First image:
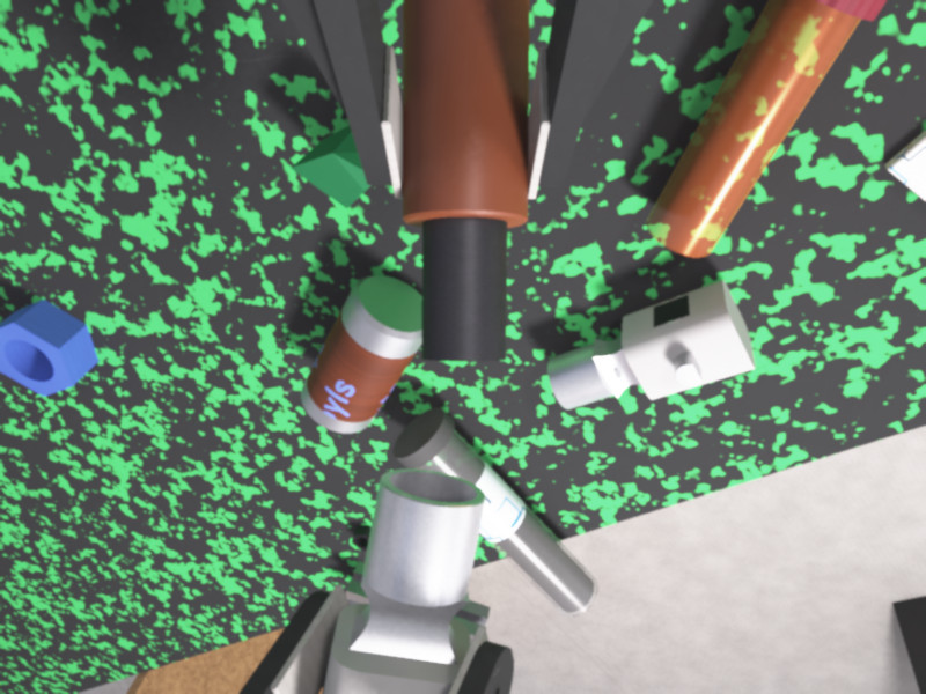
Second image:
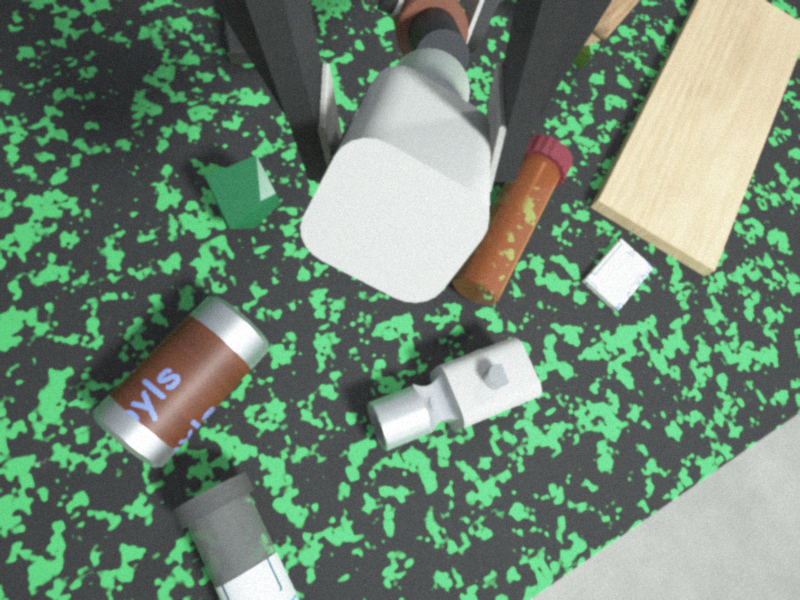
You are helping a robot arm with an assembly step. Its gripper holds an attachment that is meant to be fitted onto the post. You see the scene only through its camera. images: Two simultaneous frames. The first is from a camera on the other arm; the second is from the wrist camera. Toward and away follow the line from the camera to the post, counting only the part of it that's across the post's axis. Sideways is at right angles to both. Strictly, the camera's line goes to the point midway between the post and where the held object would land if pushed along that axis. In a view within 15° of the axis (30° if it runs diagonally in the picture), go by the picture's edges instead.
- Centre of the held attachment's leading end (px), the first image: (433, 486)
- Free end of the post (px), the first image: (464, 358)
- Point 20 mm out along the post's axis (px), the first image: (463, 460)
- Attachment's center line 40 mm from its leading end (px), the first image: (398, 671)
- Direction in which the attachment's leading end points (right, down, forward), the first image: [0.19, -0.98, -0.10]
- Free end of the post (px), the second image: (442, 58)
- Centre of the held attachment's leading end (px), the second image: (428, 90)
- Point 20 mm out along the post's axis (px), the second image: (450, 81)
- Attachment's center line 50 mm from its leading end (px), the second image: (406, 174)
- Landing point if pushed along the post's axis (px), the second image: (419, 59)
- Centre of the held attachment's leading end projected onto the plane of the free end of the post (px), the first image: (434, 357)
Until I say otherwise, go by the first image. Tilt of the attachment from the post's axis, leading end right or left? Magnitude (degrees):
Right, 10.3°
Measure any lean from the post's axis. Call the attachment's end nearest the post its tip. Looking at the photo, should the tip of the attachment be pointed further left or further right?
It should be pointed further left.
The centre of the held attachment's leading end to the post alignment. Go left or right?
Right
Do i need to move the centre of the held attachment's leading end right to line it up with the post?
Yes
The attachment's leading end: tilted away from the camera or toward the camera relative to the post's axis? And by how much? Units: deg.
Toward, 3.8°
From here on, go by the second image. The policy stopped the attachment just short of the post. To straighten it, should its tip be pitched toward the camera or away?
Its tip should be pitched toward the camera.
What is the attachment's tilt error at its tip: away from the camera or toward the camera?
The tip is off by 4.9° away from the camera.
